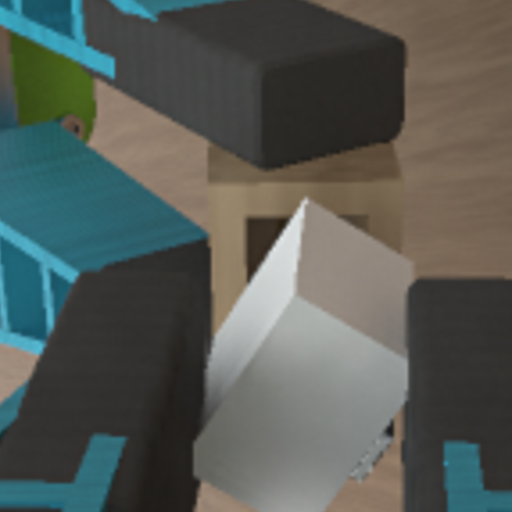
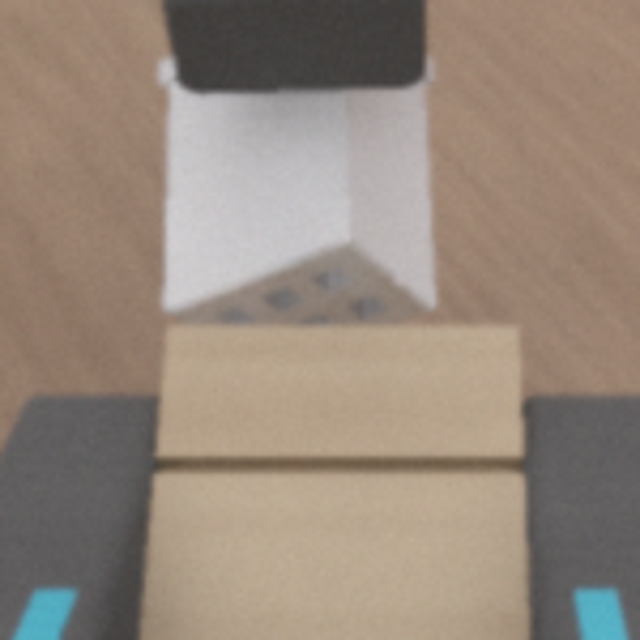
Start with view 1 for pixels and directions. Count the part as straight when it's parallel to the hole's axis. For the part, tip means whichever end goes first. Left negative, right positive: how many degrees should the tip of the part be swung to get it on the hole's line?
-5°
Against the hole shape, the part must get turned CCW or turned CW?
CCW
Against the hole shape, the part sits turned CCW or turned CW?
CW
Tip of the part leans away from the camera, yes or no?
Yes
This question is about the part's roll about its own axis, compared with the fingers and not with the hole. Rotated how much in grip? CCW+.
-32°
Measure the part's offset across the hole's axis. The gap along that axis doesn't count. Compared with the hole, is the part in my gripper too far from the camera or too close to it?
It's too close to the camera.
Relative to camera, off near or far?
Near
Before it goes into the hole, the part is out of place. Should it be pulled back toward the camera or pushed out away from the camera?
Pushed out
